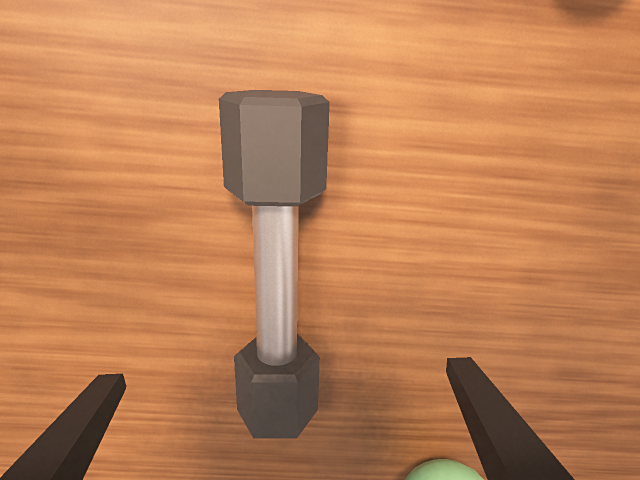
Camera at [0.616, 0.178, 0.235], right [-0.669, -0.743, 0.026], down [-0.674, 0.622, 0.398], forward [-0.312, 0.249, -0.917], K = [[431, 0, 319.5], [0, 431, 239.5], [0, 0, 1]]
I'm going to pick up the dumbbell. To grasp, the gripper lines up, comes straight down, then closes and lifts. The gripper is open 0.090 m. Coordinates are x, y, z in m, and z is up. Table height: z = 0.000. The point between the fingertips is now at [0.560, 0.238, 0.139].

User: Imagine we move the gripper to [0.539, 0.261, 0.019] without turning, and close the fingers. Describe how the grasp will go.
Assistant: It's held firmly, and lifts cleanly.

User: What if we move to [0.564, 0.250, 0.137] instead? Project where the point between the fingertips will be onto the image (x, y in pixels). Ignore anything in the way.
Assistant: [249, 382]

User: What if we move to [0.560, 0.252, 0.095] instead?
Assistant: [264, 313]

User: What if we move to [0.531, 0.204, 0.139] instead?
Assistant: [443, 366]

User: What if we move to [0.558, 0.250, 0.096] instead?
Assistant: [273, 315]
